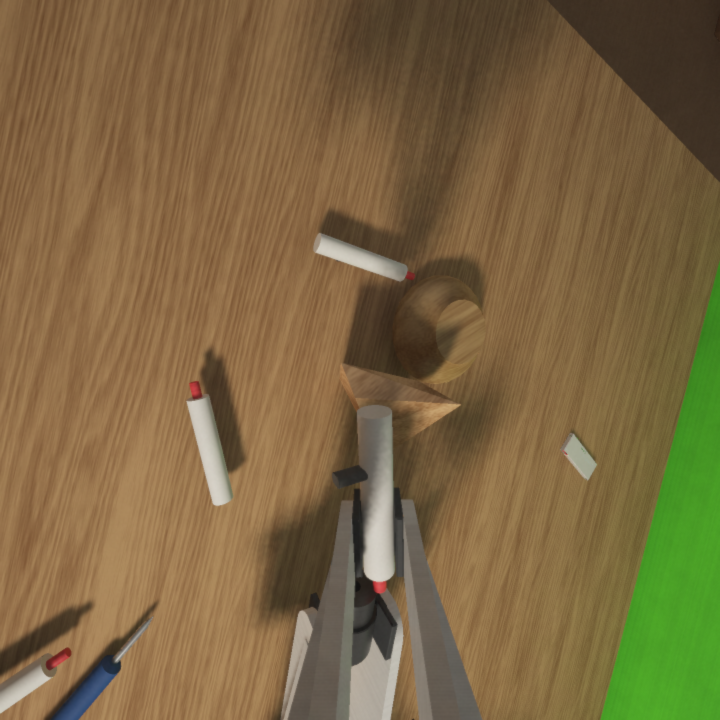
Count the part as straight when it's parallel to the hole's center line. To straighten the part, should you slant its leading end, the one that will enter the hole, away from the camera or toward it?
toward
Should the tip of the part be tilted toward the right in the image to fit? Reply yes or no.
no
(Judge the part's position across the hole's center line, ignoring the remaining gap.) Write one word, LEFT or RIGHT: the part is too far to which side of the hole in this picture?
RIGHT
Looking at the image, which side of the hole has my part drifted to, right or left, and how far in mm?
Right, 8.9 mm
